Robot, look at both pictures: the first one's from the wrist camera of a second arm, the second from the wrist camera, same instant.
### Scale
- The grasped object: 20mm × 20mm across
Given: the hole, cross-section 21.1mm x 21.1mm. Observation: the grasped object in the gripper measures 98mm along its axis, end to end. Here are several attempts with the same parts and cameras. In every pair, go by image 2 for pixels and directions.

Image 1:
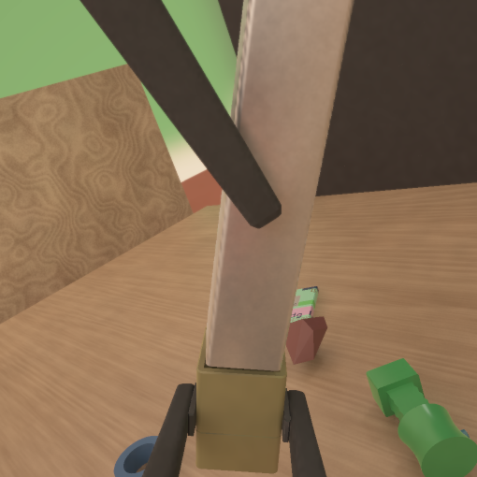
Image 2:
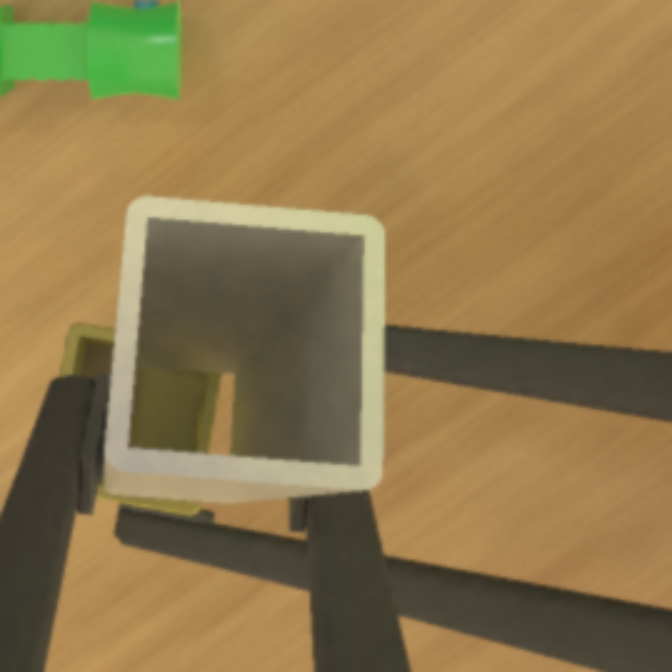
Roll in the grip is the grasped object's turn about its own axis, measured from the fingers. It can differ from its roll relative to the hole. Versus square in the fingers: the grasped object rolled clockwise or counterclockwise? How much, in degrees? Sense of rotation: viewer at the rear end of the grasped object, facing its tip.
0.3 deg counterclockwise

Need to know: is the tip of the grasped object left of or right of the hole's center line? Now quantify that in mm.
6.5 mm right

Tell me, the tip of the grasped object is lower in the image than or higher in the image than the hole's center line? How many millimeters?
1.5 mm lower

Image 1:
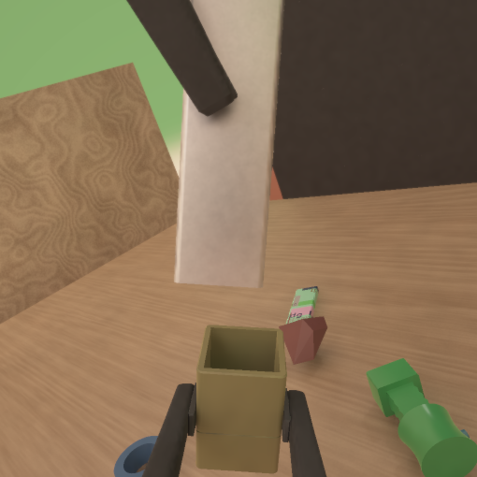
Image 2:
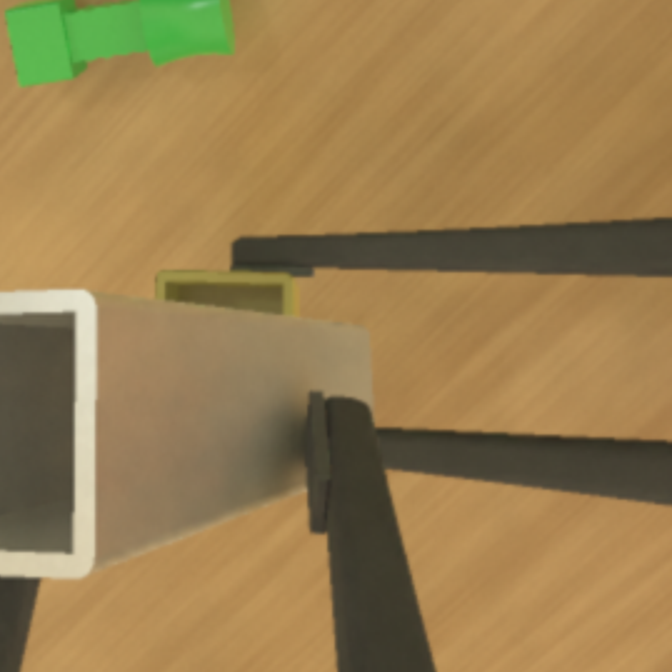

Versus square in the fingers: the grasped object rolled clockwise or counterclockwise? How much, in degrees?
5.4 deg counterclockwise

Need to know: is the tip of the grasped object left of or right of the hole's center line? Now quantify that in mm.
15.0 mm right

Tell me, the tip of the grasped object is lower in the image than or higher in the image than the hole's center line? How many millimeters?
7.1 mm lower

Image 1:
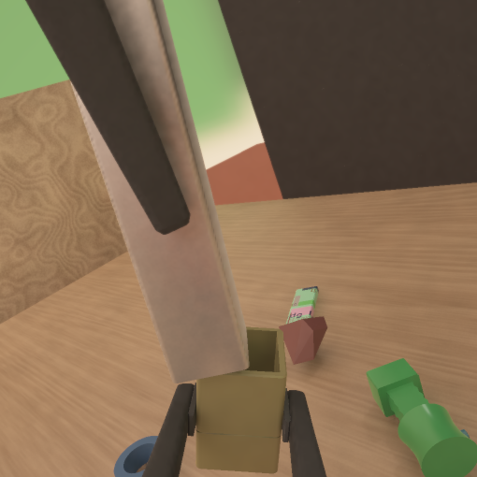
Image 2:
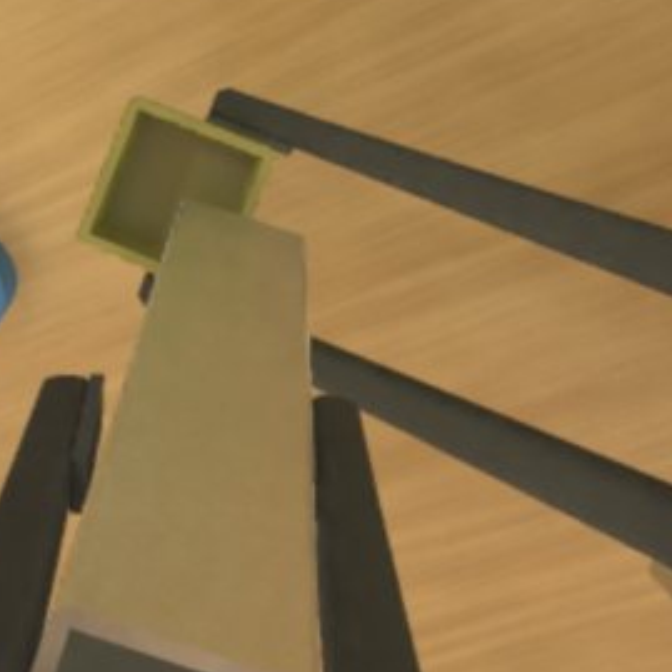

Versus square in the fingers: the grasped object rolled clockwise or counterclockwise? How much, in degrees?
13.3 deg clockwise

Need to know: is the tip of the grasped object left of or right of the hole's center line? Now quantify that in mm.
7.6 mm right

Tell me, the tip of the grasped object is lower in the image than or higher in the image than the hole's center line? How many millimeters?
12.0 mm lower

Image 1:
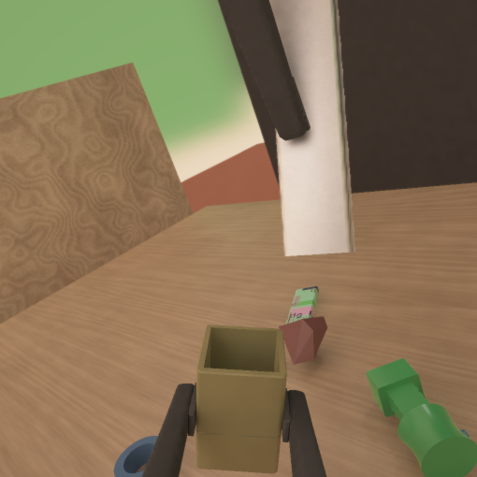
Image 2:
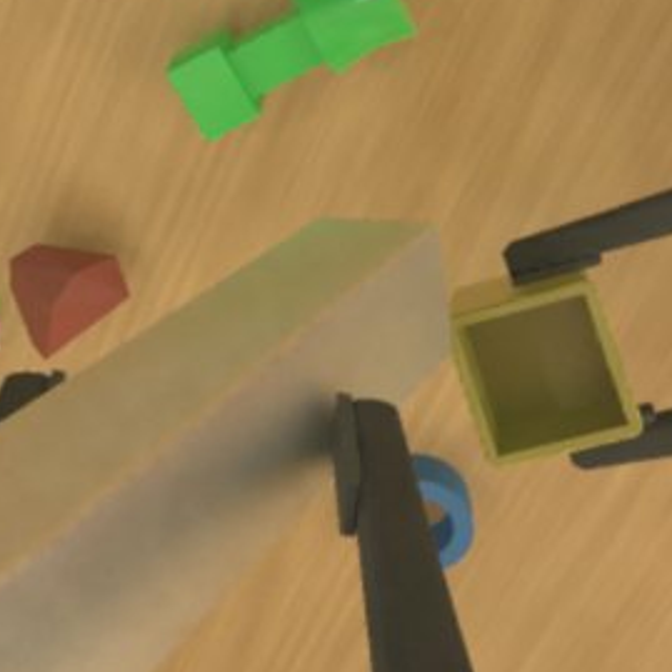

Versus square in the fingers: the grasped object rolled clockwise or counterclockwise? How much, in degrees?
12.9 deg counterclockwise

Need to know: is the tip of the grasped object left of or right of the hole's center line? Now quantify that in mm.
23.1 mm left

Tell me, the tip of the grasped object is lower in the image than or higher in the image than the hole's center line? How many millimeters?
16.7 mm higher

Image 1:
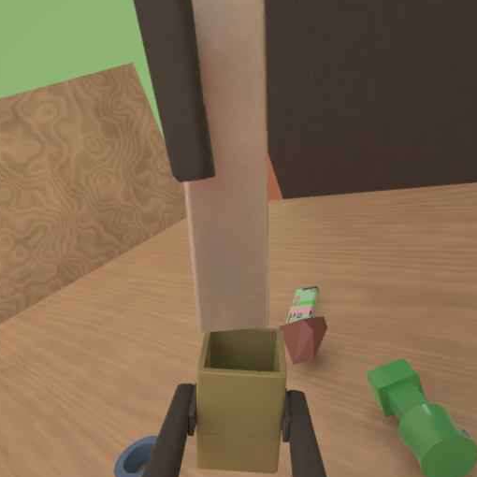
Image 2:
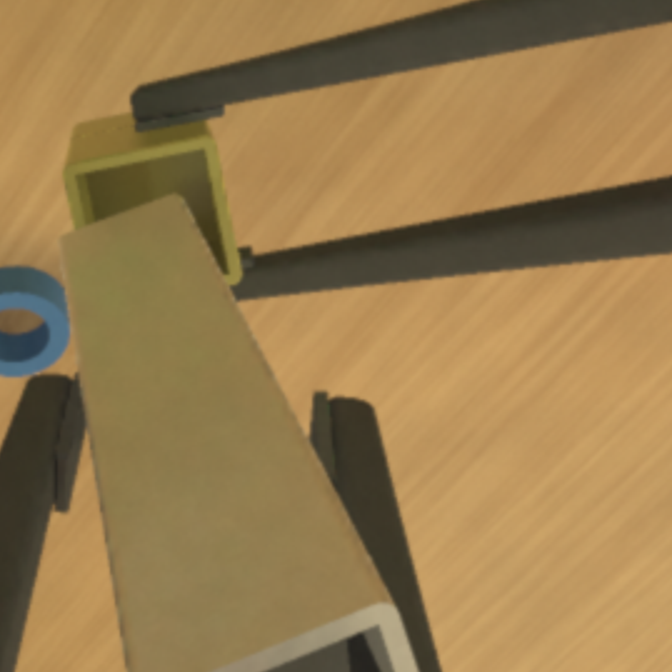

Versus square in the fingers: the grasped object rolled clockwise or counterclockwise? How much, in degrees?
21.9 deg counterclockwise

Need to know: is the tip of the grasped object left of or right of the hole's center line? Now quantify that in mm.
2.6 mm left

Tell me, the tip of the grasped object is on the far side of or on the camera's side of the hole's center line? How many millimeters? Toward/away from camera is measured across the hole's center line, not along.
4.3 mm to the far side

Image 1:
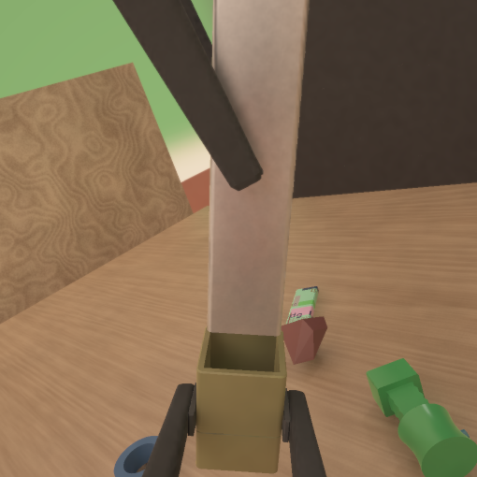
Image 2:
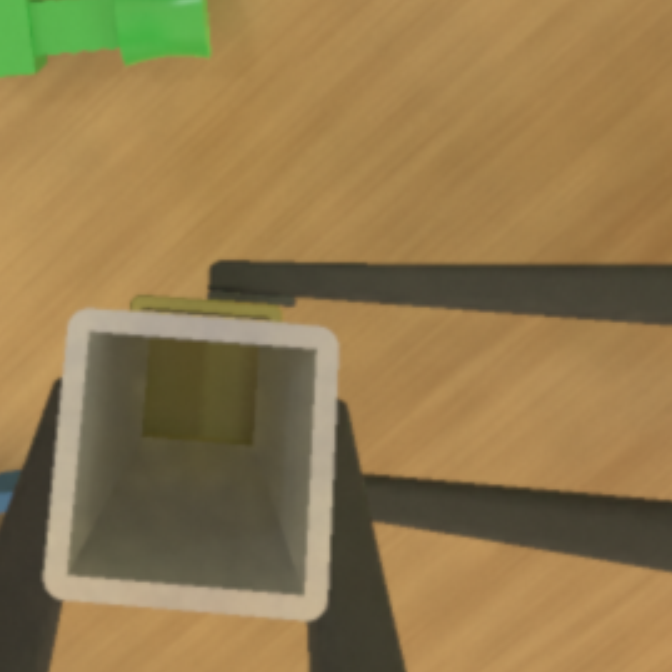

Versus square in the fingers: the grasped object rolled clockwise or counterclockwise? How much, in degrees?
0.0 deg

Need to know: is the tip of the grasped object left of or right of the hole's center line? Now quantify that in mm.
0.0 mm

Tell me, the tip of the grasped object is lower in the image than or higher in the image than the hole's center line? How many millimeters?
0.0 mm
